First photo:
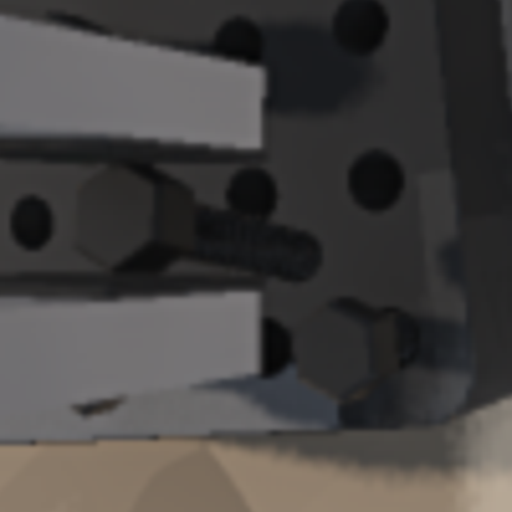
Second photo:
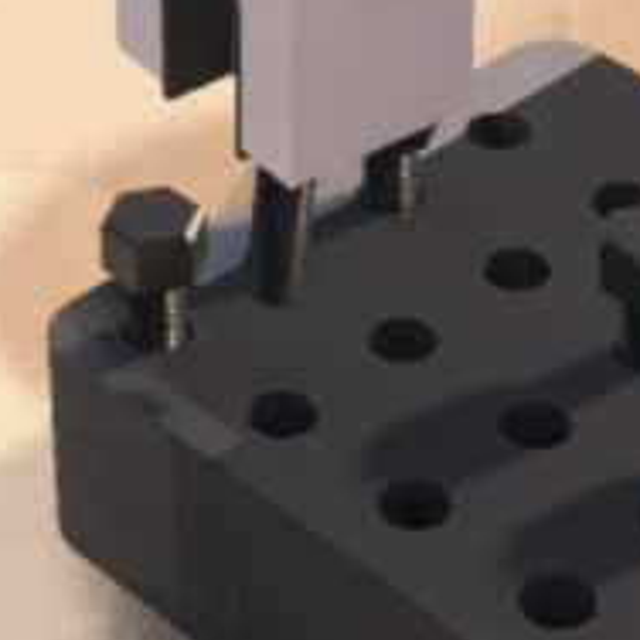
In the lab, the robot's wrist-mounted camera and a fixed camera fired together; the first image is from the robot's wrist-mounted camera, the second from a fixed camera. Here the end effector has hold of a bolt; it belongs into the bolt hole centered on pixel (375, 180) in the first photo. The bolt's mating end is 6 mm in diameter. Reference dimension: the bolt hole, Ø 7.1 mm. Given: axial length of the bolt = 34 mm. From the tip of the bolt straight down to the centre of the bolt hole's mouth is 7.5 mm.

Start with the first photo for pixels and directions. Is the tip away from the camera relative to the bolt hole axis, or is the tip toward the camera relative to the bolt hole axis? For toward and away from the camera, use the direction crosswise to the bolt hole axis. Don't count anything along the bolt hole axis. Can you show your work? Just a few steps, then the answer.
The first photo: tip at (299, 257), bolt hole at (375, 180)
The second photo: tip at (274, 286), bolt hole at (281, 414)
Let g be the gap along the axis, d the offset away from the first photo's camera, and s the offset downward in the first photo
s ≈ 8.0 mm
In the first photo it looks 8.3 mm out along the axis: 0.44 g + 0.9 d - 0.05 s = 8.3
In the second photo it looks 12.1 mm out along the axis: 0.78 g + 0.4 d + 0.49 s = 12.1
Solving: g = 7.4 mm, d = 6.1 mm
So: away
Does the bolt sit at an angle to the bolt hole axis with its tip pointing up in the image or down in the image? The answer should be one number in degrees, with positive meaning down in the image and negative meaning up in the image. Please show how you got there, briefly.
Tip at (299, 257)
30 mm back along its center line: (137, 220)
If it were straight, that would be at (136, 273)
The difference has a component of 53.1 px up in the image
At about 11.1 px/mm, that's 53.1 / 11.1 = 4.8 mm
Its tail end leans asin(4.8 / 30) = 9° that way, so its tip points down in the image
So: 9
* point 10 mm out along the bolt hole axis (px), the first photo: (334, 180)
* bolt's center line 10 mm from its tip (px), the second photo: (282, 210)
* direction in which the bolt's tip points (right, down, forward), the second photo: [-0.05, 0.84, 0.54]
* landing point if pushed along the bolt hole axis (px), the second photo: (275, 348)
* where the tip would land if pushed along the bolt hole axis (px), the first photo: (331, 253)
